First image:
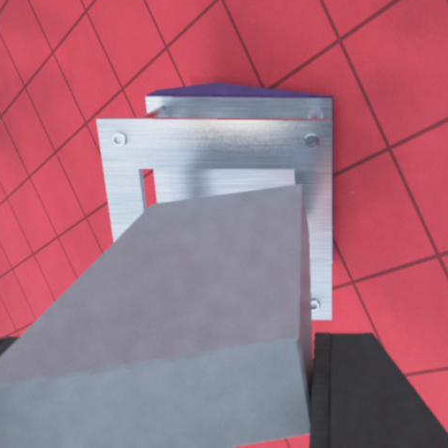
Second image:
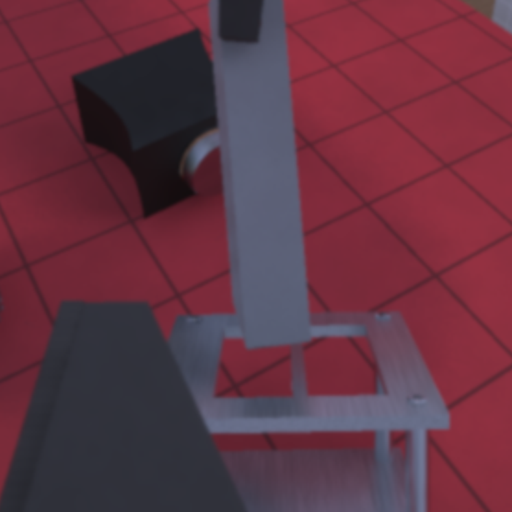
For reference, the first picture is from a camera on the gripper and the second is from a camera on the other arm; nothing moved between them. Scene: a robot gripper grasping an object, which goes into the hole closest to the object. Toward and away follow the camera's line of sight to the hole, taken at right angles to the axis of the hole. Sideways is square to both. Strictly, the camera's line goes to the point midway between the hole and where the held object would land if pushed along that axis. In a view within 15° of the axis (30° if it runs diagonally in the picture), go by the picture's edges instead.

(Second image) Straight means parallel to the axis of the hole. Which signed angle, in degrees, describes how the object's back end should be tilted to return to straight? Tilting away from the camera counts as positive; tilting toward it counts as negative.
-3°

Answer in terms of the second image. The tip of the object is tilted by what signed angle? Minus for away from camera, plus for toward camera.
+3°

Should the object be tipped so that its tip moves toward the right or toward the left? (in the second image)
Its tip should move toward the left.

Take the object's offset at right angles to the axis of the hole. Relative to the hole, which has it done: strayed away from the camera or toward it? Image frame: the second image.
away

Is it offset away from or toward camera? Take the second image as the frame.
Away

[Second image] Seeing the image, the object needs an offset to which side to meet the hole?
The left

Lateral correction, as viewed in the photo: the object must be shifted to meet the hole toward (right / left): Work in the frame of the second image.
Left

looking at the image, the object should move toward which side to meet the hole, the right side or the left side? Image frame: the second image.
the left side
